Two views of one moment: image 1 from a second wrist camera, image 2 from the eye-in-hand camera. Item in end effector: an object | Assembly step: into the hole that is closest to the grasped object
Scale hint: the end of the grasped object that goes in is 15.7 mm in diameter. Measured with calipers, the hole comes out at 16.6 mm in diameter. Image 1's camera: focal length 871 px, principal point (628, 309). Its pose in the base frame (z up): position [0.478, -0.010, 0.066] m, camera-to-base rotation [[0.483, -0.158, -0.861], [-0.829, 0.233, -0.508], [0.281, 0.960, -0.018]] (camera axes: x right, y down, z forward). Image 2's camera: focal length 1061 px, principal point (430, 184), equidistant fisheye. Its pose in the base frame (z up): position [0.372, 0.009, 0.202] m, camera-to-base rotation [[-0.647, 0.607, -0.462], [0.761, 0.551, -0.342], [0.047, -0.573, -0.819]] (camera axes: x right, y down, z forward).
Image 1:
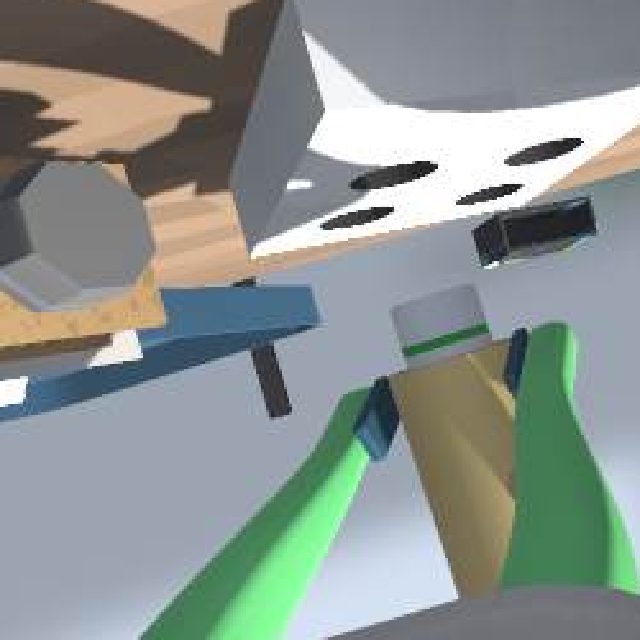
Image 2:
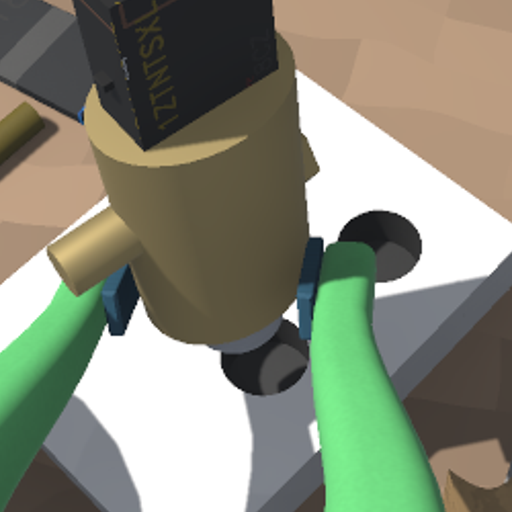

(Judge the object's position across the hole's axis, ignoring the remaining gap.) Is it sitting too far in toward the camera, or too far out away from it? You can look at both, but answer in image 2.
Too far in toward the camera
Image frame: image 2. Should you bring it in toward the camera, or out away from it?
Out away from it
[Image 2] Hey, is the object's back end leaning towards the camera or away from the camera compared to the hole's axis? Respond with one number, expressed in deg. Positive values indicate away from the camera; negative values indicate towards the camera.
3
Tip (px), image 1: (431, 295)
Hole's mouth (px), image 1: (394, 176)
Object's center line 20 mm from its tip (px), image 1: (465, 401)
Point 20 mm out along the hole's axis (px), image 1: (424, 280)
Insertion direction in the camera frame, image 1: [-0.28, -0.96, 0.02]
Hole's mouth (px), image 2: (264, 354)
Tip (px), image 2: (235, 313)
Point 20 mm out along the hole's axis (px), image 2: (253, 302)
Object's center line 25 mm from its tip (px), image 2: (216, 221)
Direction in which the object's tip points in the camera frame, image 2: [-0.04, 0.62, 0.78]
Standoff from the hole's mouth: 0.0236 m
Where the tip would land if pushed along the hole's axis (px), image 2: (250, 374)
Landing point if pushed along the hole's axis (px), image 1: (395, 169)
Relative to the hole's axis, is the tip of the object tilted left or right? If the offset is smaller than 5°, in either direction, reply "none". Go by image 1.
none
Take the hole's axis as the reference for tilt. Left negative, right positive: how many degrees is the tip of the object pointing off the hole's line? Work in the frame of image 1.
-2°
